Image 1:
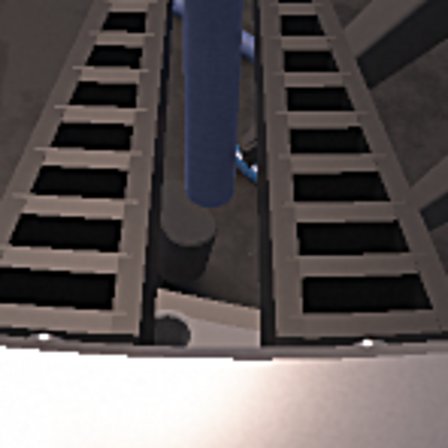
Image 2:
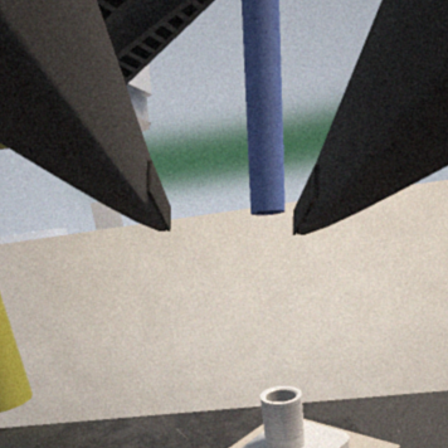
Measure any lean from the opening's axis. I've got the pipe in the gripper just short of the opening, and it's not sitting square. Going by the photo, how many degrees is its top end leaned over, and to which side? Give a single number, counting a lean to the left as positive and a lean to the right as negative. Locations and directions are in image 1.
9°

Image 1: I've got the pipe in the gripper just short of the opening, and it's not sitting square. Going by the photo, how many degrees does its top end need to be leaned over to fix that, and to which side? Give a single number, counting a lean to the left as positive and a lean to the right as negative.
-9°

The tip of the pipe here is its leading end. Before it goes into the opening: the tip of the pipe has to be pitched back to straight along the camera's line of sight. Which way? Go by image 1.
Toward the lens

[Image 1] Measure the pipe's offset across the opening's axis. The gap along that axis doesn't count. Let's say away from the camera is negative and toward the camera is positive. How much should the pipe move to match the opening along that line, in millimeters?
+2.7 mm

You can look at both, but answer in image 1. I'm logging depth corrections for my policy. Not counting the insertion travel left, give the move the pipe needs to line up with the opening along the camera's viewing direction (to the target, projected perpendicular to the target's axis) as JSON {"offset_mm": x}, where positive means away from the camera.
{"offset_mm": -2.7}
